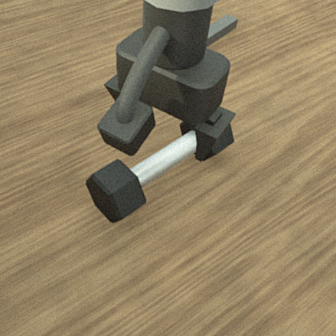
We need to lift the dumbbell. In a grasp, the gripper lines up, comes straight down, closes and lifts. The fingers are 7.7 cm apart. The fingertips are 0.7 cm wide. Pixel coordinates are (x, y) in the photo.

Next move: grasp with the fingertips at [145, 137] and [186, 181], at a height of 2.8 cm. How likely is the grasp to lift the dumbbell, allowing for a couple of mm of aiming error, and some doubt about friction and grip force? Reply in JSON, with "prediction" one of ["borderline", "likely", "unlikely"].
{"prediction": "borderline"}
